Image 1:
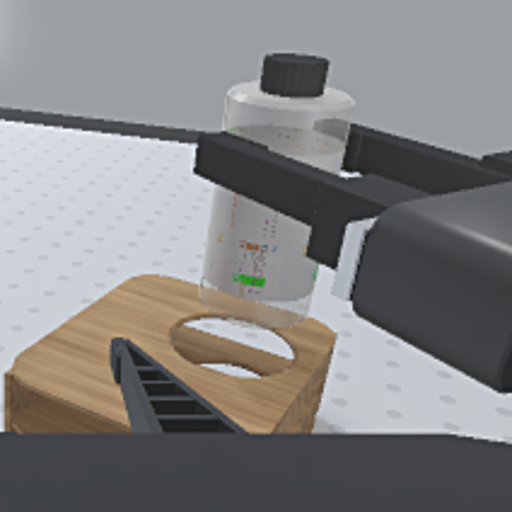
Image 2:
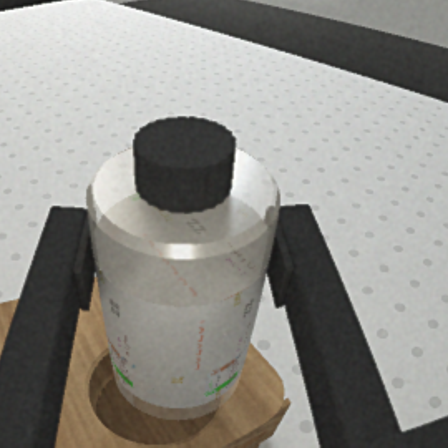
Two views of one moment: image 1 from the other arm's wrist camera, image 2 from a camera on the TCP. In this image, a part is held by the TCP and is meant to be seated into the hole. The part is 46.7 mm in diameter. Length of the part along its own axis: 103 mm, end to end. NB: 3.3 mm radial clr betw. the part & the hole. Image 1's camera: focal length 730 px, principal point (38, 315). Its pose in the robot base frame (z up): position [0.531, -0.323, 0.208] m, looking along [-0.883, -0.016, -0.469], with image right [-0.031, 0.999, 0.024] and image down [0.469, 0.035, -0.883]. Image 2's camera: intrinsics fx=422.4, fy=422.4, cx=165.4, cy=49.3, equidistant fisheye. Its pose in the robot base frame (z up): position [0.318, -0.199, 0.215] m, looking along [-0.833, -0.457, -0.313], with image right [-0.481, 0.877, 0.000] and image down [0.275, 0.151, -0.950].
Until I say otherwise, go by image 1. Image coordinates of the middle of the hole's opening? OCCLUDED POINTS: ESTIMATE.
(231, 342)
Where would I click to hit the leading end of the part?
(252, 305)
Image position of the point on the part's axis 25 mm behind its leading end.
(261, 252)
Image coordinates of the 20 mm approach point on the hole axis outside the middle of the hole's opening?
(238, 302)
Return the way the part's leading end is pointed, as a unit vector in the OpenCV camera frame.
[-0.02, 0.88, 0.47]
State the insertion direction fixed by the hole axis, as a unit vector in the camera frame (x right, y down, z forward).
[-0.02, 0.88, 0.47]
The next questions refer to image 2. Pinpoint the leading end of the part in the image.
(177, 368)
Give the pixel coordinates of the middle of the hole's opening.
(155, 386)
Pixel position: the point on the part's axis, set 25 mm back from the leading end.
(178, 335)
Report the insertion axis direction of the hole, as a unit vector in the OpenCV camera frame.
[0.00, 0.95, 0.31]
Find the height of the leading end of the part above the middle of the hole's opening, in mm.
16.2 mm
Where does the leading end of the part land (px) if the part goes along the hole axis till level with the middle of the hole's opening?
(176, 386)
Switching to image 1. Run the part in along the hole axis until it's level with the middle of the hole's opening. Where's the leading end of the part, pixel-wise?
(246, 338)
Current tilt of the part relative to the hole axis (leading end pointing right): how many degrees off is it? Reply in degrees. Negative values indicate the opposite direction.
0
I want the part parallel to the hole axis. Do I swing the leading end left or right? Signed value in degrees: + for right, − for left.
0
